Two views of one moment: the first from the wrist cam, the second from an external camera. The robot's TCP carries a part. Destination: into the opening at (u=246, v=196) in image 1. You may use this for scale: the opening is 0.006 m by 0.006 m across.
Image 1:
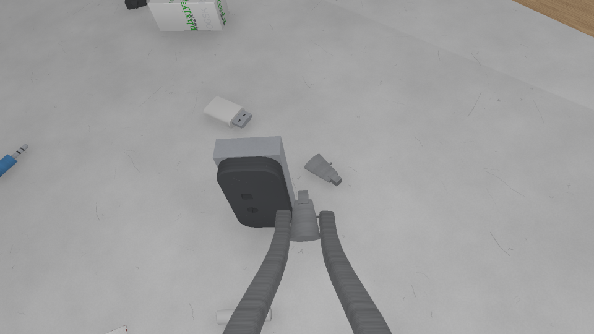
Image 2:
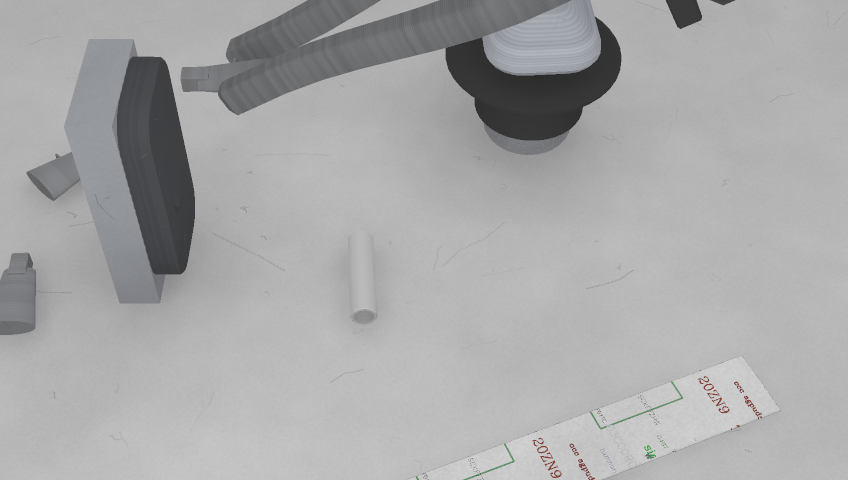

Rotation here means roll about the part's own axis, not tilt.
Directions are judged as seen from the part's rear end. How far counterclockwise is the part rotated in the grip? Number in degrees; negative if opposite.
6.9
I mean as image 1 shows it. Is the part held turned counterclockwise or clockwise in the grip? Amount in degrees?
6.9° counterclockwise
